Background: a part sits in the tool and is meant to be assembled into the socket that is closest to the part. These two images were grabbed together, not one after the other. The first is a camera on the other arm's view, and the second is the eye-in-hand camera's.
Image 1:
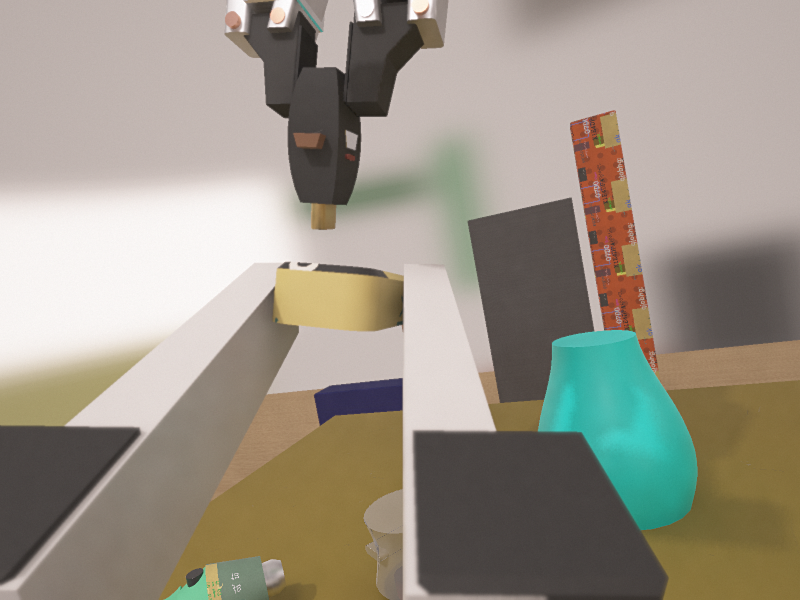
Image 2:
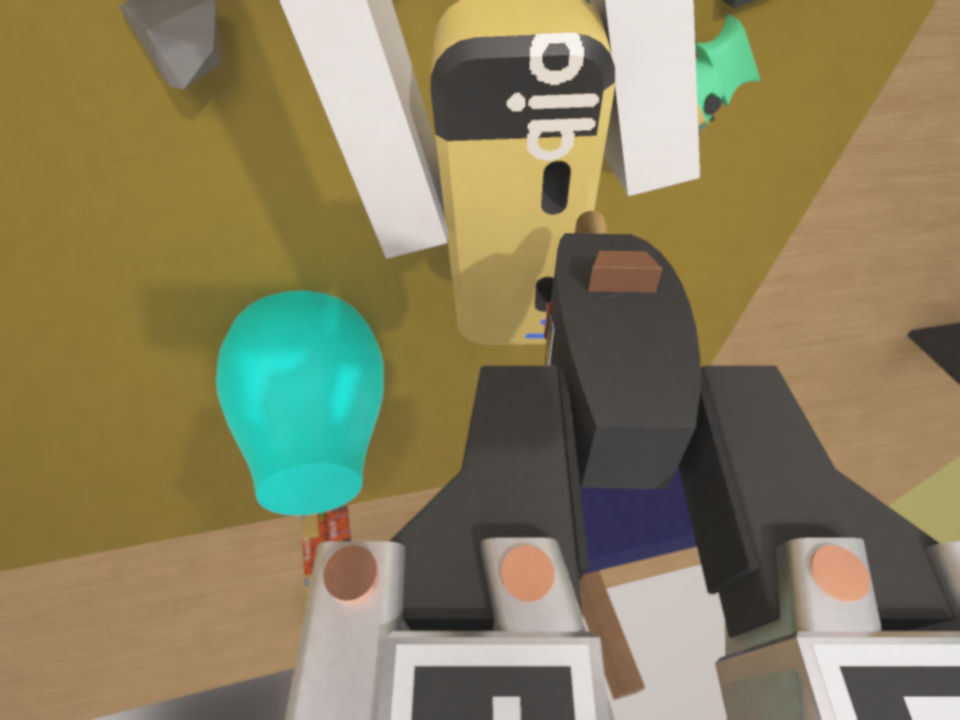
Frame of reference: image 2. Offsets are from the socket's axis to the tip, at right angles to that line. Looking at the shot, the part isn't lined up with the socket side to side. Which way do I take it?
Left
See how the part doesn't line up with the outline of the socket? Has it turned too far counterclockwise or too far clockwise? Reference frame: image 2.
clockwise
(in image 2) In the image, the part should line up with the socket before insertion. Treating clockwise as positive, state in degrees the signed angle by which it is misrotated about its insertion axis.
+2°
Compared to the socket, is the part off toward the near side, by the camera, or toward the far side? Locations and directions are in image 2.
Toward the far side, 2.4 mm.
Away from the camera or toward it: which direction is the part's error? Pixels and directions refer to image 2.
Away from the camera.
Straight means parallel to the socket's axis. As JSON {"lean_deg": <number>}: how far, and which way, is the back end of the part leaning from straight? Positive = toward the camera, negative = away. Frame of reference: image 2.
{"lean_deg": 10}
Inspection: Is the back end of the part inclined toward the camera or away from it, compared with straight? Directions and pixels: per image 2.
The back end is inclined 10° toward the camera.
